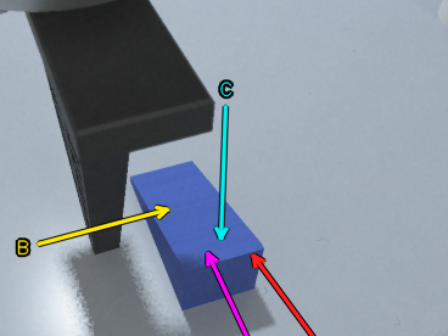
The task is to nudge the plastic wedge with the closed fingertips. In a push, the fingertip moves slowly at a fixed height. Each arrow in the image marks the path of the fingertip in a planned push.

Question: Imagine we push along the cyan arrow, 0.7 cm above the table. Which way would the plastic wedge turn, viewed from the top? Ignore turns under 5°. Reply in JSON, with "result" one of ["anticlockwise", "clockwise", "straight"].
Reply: {"result": "straight"}
